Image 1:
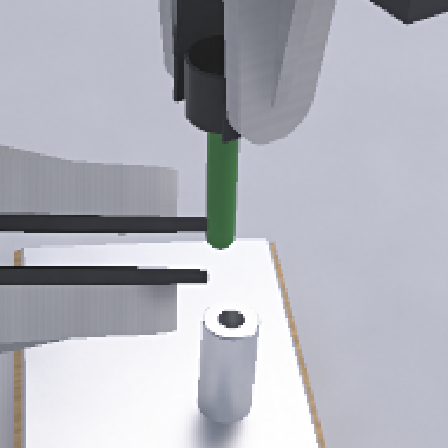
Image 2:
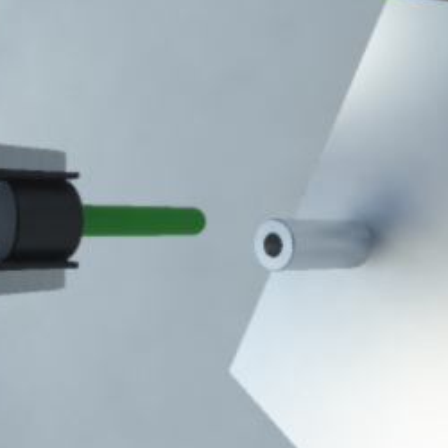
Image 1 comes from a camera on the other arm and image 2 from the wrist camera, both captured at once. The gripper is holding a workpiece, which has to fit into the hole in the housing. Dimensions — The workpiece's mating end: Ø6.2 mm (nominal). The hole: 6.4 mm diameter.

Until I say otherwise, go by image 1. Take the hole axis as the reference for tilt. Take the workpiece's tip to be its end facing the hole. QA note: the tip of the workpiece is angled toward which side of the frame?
Right
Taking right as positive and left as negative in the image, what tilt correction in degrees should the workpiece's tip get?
-2°
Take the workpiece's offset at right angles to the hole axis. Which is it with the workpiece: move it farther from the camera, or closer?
Move it farther from the camera, 10.1 mm.
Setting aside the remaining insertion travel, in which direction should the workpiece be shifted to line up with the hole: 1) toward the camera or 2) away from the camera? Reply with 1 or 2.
2
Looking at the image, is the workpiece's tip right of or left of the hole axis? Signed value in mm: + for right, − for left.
-3.7
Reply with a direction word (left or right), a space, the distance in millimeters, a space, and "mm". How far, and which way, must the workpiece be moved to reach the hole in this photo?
right 3.7 mm
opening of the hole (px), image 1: x=231, y=319
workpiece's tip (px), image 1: x=220, y=245
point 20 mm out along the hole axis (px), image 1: x=236, y=250
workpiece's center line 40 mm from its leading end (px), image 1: x=225, y=82
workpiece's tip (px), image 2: x=202, y=221
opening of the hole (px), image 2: x=272, y=245
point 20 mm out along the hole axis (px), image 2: x=208, y=246
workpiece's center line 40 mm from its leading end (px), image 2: x=31, y=220
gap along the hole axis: 29.2 mm
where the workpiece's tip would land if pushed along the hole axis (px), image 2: x=302, y=222
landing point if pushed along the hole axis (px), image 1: x=212, y=348
